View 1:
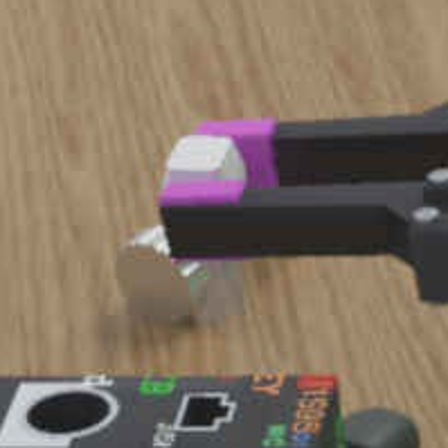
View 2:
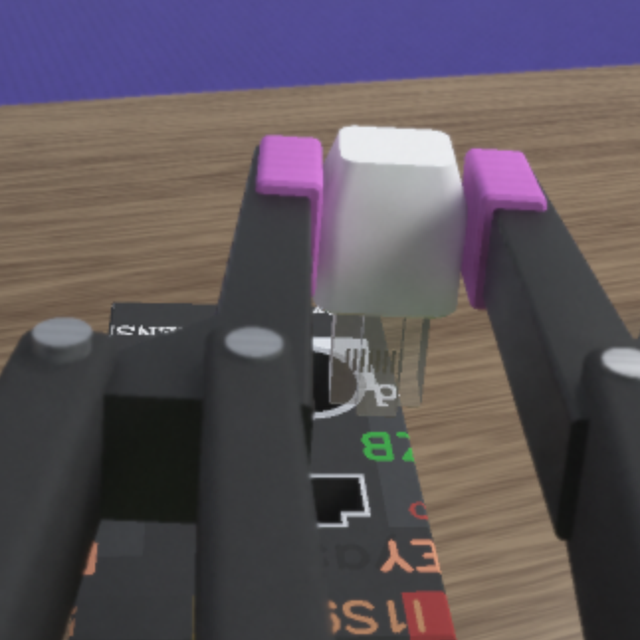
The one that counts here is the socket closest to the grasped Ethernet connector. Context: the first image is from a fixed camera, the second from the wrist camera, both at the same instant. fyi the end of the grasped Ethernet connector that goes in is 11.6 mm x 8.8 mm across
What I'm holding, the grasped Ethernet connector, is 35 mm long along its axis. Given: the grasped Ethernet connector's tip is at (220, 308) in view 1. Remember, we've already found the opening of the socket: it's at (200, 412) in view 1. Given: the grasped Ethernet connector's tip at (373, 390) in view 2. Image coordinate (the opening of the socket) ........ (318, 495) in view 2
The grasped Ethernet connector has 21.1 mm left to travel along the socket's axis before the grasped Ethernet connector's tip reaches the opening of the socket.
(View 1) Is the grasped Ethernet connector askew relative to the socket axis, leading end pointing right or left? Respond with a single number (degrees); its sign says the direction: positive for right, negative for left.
0
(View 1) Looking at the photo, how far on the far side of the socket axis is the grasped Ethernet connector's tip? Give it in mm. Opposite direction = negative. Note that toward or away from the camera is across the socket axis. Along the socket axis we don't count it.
3.6
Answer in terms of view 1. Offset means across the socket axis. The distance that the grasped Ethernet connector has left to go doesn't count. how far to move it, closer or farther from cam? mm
closer, 3.6 mm
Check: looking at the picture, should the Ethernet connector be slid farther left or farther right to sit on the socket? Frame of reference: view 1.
Farther left
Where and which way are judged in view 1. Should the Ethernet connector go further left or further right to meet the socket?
left
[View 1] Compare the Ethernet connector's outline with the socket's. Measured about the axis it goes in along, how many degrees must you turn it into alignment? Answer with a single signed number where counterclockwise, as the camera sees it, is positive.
+4 degrees
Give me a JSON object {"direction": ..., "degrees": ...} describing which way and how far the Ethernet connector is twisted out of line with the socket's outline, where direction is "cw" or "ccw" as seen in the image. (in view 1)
{"direction": "cw", "degrees": 4}
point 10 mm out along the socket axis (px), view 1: (195, 369)
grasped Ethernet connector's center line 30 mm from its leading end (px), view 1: (202, 174)
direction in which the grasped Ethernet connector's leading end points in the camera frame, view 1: [0.00, 0.83, 0.56]
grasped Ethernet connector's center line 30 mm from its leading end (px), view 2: (393, 180)
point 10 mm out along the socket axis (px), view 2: (324, 435)
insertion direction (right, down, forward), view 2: [-0.09, 0.93, 0.35]
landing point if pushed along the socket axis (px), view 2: (358, 522)
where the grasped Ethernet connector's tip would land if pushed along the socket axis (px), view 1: (231, 399)
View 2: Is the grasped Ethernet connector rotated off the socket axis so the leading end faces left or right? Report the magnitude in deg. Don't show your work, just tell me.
right, 1 degree
